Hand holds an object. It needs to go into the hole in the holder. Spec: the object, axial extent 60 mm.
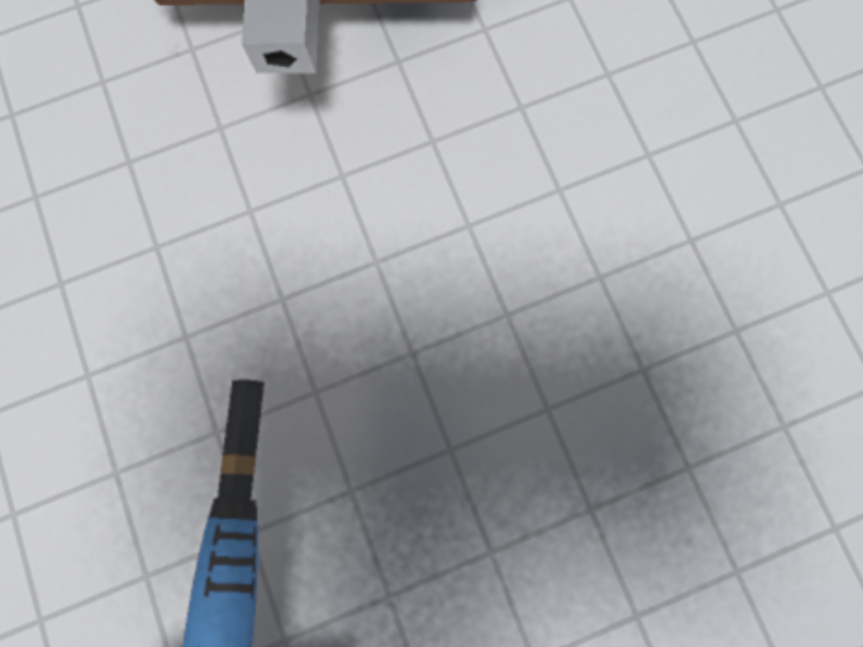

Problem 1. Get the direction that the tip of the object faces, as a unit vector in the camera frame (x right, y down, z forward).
[0.04, -0.95, 0.30]
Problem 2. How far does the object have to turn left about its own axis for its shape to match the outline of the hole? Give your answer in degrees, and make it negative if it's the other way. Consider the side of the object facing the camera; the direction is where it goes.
-15
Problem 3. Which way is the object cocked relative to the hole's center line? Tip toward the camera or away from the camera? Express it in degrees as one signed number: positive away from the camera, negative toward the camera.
1
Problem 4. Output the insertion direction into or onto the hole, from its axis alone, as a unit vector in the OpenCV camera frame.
[0.00, -0.96, 0.28]
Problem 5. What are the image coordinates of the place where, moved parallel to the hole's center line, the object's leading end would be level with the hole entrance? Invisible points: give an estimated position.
[271, 47]
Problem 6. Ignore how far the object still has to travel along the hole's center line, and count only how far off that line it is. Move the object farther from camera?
Yes
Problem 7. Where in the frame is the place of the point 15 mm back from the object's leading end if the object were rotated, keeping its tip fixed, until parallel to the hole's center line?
[239, 523]
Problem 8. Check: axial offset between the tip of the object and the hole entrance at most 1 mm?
No
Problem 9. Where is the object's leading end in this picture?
[249, 381]
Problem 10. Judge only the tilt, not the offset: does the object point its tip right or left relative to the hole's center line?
Right
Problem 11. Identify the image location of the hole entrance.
[279, 59]
